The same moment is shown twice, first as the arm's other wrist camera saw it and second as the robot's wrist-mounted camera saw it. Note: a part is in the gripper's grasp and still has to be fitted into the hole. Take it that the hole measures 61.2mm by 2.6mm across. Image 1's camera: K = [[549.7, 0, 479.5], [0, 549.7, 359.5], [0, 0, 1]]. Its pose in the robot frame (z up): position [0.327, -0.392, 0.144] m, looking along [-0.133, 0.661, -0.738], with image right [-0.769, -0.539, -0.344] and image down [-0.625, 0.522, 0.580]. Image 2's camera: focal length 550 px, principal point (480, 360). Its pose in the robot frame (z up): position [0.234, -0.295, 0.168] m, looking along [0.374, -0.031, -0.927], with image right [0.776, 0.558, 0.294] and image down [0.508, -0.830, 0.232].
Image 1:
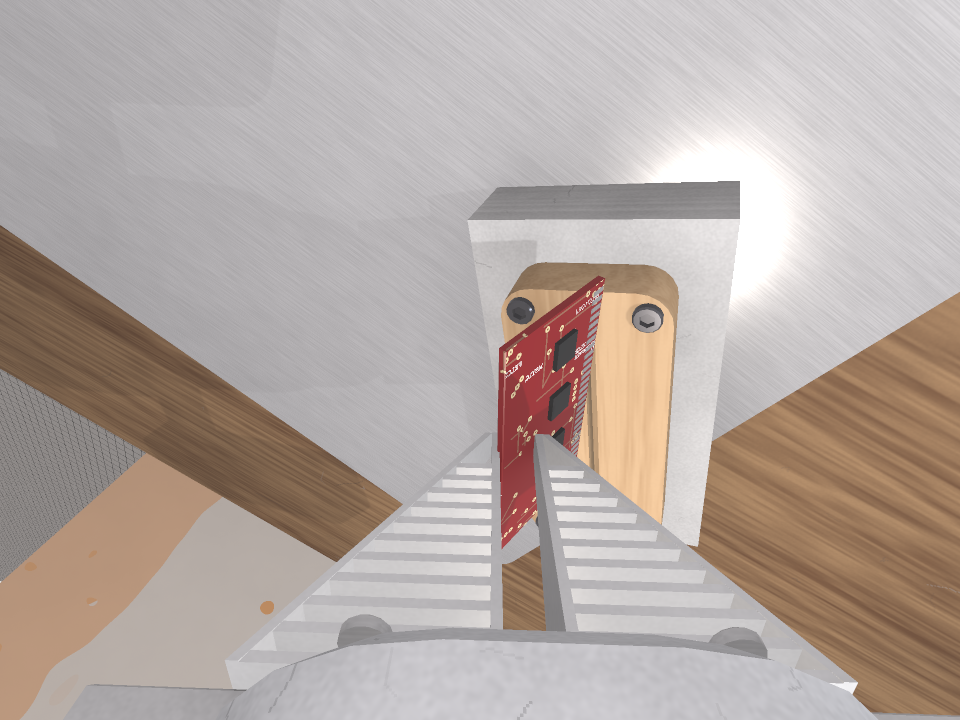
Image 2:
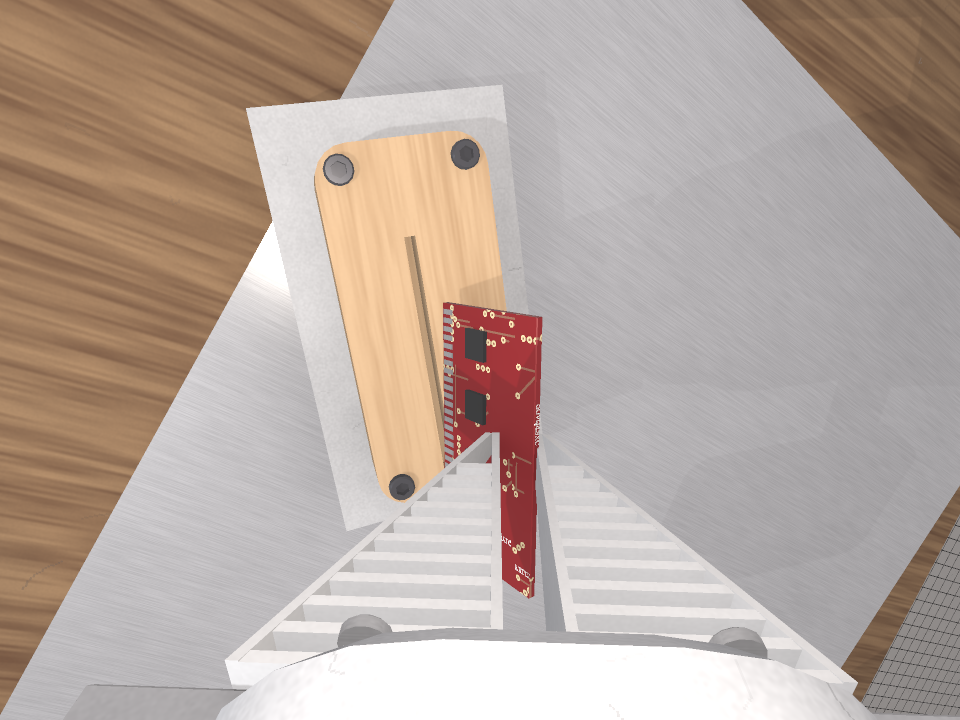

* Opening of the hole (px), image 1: (592, 415)
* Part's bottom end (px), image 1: (585, 387)
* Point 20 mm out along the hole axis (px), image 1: (575, 472)
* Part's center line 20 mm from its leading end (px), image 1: (533, 435)
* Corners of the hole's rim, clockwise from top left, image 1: (582, 314), (594, 315), (599, 495), (590, 494)
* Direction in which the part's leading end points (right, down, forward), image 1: [0.66, -0.48, 0.57]
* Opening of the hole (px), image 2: (430, 361)
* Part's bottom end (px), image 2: (446, 425)
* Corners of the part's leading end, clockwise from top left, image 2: (442, 306), (448, 306), (449, 532), (444, 534)
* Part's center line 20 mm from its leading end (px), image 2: (499, 449)
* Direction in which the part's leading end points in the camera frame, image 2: [-0.62, -0.17, 0.76]
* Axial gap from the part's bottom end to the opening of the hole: 7 mm
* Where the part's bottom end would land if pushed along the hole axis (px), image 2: (439, 415)
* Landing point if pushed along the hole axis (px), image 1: (590, 370)
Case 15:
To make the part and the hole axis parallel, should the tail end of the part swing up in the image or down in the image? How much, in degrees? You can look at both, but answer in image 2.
Down, 1.1 degrees
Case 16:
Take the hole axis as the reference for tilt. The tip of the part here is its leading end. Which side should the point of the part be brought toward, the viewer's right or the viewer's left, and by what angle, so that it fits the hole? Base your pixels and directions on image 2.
The viewer's right, 21.4°
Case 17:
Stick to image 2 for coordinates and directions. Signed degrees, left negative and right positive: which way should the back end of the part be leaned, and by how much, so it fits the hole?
-21.4°
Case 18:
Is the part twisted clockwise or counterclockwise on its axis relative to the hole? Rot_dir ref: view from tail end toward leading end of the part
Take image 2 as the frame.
Clockwise
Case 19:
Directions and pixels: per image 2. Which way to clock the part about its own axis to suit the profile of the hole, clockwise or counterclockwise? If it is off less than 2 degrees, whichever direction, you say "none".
Counterclockwise
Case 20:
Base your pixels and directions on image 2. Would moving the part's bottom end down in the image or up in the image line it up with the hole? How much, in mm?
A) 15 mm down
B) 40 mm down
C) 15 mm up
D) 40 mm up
C
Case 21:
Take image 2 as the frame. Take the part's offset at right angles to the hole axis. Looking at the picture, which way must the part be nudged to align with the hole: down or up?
Up
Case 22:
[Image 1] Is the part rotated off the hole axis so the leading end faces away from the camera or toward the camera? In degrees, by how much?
Toward, 3.7 degrees
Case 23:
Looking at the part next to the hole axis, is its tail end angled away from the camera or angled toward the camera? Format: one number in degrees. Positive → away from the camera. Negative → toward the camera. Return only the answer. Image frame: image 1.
+3.7
